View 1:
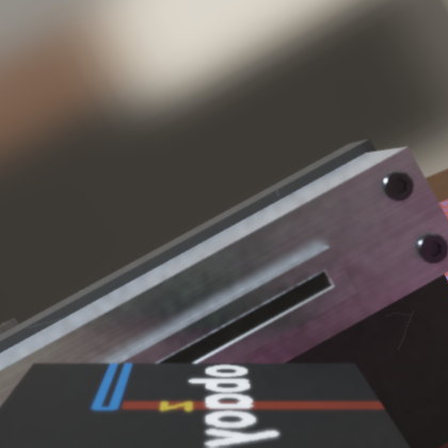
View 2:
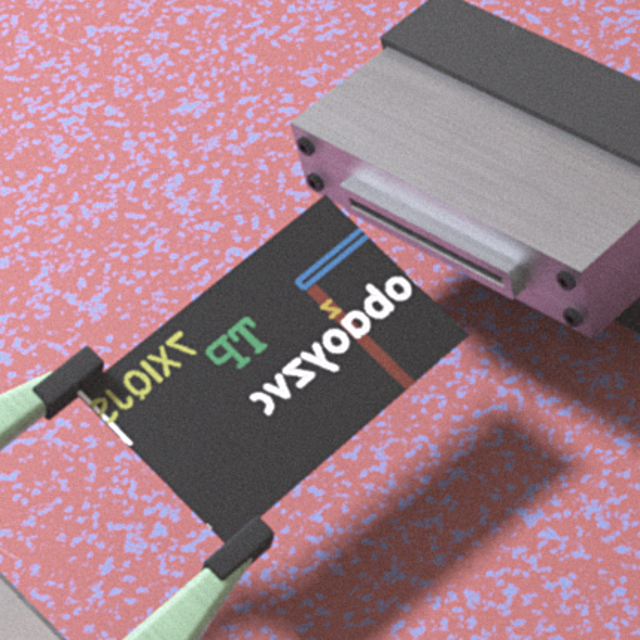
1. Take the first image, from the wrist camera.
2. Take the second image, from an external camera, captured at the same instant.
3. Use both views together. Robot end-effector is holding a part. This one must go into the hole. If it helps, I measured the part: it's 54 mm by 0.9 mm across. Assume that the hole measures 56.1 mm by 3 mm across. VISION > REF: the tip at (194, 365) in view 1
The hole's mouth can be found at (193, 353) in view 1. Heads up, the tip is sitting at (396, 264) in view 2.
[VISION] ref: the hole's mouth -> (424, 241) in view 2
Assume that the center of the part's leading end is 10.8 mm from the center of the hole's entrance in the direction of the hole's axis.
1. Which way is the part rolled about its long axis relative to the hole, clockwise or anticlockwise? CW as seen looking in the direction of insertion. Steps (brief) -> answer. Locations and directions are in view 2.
Across its tip, its midline runs from (329, 198) to (465, 331)
Matched to the hole, that would run from (331, 226) to (465, 304)
So it's rolled about 29° clockwise
So: clockwise
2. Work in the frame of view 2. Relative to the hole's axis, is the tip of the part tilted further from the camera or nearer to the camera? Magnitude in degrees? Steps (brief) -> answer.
Tip at (396, 264)
50 mm back along its center line: (258, 380)
If it were straight, that would be at (261, 378)
The difference has a component of 3.9 px further from the camera
At about 1.52 px/mm, that's 3.9 / 1.52 = 2.6 mm
Its tail end leans asin(2.6 / 50) = 3° that way, so its tip points nearer to the camera
So: 3° nearer
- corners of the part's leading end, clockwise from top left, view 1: (42, 362), (346, 362), (346, 368), (42, 368)
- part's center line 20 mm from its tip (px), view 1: (192, 404)
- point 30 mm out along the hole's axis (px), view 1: (193, 397)
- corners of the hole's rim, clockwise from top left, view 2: (349, 198), (501, 277), (502, 286), (351, 206)
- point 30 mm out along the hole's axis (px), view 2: (345, 307)
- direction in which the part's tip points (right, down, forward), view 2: [0.64, -0.60, 0.48]
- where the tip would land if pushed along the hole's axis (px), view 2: (424, 241)
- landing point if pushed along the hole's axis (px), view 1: (194, 351)
